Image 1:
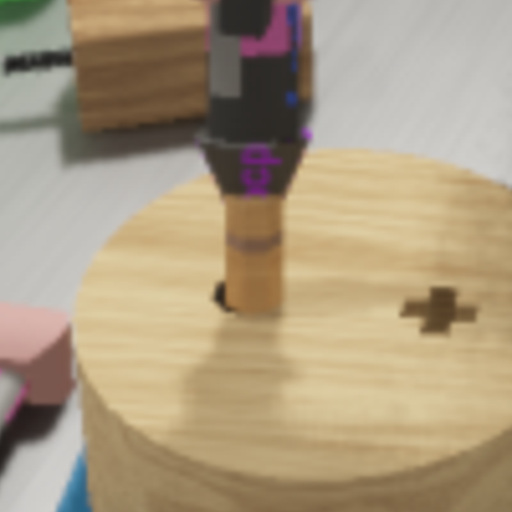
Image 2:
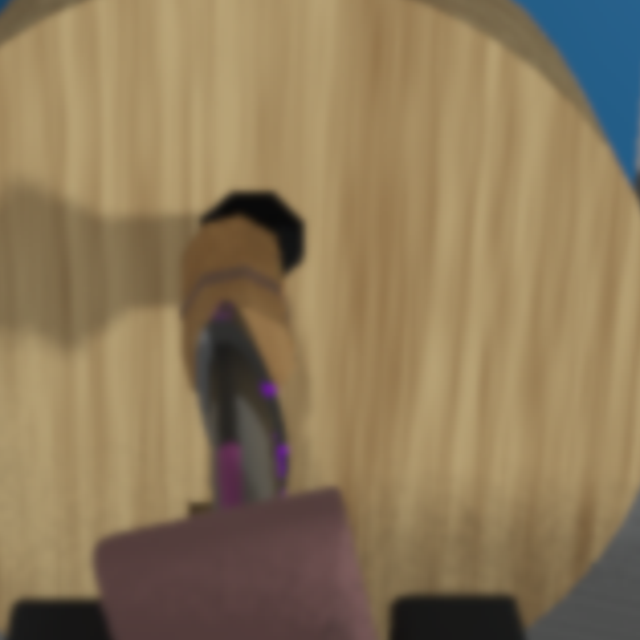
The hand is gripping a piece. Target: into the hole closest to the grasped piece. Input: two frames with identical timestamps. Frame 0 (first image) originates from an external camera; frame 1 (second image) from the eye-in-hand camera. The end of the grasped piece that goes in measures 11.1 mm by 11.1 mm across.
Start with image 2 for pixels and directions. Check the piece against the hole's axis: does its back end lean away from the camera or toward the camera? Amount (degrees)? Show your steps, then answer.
Tip at (231, 261)
50 mm back along its center line: (247, 496)
If it were straight, that would be at (204, 485)
The difference has a component of 7.6 px away from the camera
At about 9.9 px/mm, that's 7.6 / 9.9 = 0.8 mm
Its back end leans asin(0.8 / 50) = 1° that way, so its tip points toward the camera
Answer: away, 1 deg
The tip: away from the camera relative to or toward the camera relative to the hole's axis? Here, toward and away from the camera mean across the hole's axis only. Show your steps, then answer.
Image 2: tip at (231, 261), hole at (252, 239)
Image 1: tip at (254, 297), hole at (245, 293)
Let g be the gap along the axis, d the offset away from image 2's camera, and s the offset to the right in image 2
s ≈ -2.1 mm
In image 2 it looks 2.8 mm out along the axis: 0.38 g + 0.92 d + 0.01 s = 2.8
In image 1 it looks -0.9 mm out along the axis: 0.78 g - 0.21 d + 0.59 s = -0.9
Solving: g = 1.1 mm, d = 2.6 mm
Answer: away
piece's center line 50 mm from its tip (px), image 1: (254, 70)
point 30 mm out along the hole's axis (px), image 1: (238, 167)
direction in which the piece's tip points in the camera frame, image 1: [-0.05, 0.91, 0.41]
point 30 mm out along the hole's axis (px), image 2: (241, 354)
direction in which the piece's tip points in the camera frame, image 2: [-0.06, -0.34, 0.94]
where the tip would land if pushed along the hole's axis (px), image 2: (232, 257)
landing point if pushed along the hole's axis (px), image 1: (254, 302)
